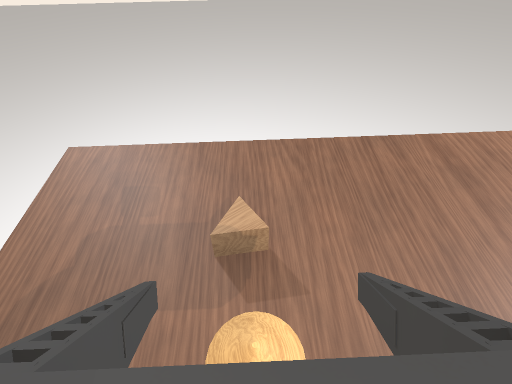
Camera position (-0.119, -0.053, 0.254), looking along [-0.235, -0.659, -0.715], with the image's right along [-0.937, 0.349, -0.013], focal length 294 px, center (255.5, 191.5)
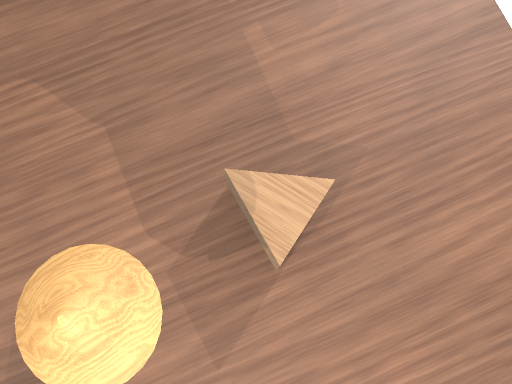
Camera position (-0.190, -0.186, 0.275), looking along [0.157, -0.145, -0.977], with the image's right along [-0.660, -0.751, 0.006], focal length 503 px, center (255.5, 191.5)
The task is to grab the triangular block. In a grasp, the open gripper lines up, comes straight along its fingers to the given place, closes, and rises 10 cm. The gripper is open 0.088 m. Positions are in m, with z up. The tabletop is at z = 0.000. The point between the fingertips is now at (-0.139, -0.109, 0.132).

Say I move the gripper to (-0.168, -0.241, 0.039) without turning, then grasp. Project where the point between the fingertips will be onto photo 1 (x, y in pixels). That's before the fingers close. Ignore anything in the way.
(238, 204)

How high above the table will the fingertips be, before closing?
0.039 m

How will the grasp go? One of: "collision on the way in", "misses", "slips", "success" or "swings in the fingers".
slips

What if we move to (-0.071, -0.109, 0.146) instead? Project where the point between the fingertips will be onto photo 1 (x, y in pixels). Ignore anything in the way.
(74, 338)

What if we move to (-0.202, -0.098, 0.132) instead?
(393, 266)
